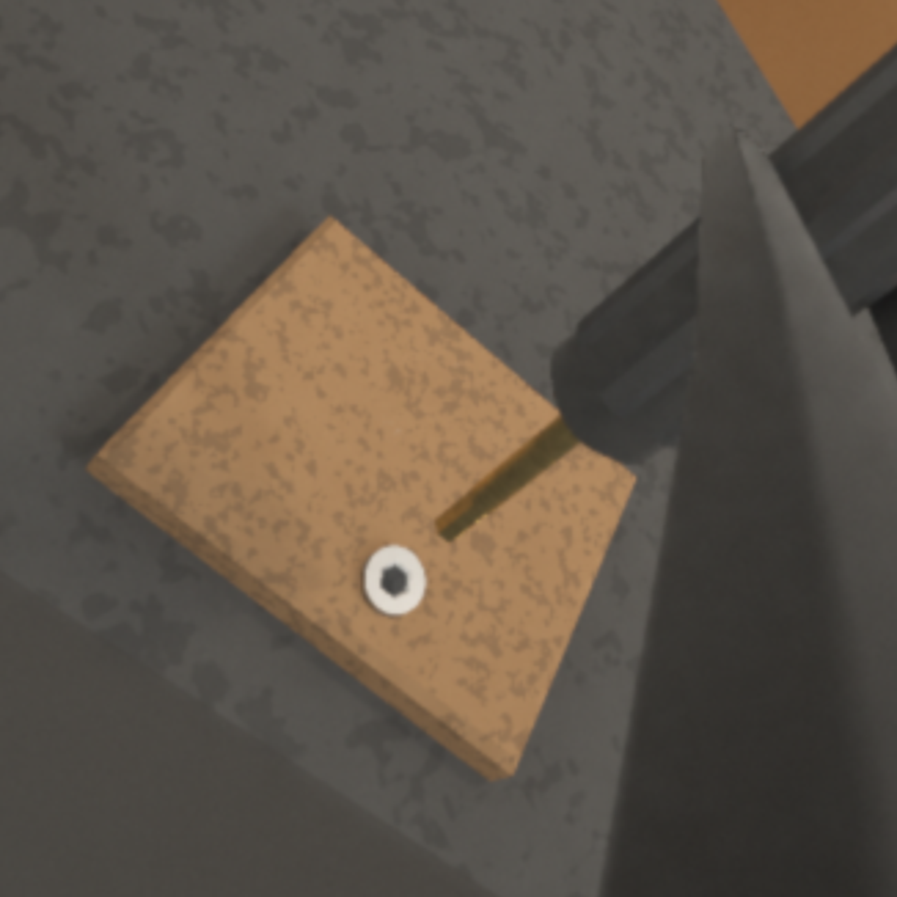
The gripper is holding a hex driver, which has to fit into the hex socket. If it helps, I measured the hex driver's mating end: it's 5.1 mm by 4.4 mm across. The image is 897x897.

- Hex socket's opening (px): [395, 579]
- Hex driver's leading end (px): [445, 529]
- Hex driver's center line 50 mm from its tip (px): [657, 358]
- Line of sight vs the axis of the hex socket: 30°
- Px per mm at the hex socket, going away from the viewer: 5.3
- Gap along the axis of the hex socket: 23 mm
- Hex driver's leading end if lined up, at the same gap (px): [460, 542]
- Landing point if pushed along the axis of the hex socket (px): [382, 567]
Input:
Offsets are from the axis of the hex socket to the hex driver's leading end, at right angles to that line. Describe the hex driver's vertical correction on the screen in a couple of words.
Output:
Move it down
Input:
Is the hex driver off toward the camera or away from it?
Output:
toward
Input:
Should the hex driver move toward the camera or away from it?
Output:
away
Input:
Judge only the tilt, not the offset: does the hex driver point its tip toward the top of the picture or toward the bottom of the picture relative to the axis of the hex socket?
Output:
Down
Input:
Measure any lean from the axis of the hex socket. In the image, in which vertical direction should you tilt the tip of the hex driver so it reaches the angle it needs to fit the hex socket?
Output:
Up
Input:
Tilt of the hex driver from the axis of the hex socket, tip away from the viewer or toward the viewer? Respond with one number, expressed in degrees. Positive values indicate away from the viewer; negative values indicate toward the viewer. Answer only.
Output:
-12
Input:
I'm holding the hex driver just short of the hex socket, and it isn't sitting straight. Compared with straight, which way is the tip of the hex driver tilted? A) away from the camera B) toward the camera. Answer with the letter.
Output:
B
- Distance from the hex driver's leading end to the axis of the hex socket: 3 mm
